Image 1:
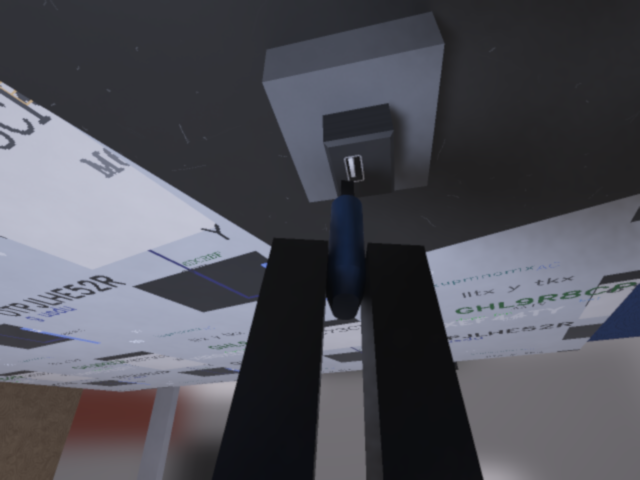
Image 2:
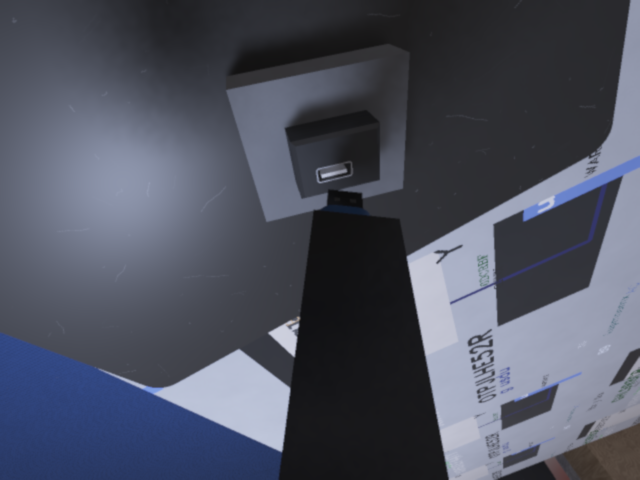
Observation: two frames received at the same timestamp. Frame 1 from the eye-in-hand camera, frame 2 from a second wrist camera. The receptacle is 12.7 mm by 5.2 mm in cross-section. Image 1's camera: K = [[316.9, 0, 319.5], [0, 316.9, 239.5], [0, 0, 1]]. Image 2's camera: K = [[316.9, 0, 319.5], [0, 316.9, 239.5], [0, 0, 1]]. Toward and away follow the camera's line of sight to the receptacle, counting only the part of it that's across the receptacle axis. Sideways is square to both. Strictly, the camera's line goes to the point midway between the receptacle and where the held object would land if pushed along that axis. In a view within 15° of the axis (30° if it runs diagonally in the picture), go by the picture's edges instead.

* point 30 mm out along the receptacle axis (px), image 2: [361, 218]
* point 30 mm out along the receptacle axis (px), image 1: [361, 240]
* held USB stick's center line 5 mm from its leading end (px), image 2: [344, 204]
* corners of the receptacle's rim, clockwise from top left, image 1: [345, 158], [360, 155], [363, 179], [349, 181]
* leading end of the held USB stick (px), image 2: [344, 195]

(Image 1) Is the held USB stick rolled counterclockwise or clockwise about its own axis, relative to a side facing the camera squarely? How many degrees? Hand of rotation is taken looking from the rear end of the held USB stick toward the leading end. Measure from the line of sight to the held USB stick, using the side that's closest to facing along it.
3 degrees clockwise
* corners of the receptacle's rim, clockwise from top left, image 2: [317, 169], [350, 161], [351, 174], [318, 182]
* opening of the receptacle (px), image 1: [354, 169]

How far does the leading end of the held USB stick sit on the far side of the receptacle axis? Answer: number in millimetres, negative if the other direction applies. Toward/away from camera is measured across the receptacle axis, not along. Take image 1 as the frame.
0

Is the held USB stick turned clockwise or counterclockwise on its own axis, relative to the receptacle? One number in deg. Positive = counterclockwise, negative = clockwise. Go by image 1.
-12

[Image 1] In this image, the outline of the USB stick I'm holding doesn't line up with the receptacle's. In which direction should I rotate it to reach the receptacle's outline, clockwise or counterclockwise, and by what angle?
Counterclockwise, 12°.
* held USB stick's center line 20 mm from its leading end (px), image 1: [345, 232]
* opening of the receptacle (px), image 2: [334, 172]
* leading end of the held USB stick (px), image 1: [346, 194]
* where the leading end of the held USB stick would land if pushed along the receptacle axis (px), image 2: [336, 180]

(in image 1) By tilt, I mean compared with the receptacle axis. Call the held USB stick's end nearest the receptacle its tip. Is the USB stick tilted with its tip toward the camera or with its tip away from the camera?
It's tilted 17° with its tip away from the camera.

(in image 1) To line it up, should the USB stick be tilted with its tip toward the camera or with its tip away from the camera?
Tilt it 17° with its tip toward the camera.
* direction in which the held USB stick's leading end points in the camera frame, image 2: [0.06, -0.68, 0.73]
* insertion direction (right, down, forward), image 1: [-0.01, -0.86, 0.51]

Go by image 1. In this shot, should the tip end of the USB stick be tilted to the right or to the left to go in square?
It should be tilted to the left.

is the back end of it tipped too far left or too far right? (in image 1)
left
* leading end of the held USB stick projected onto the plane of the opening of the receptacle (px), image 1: [344, 171]
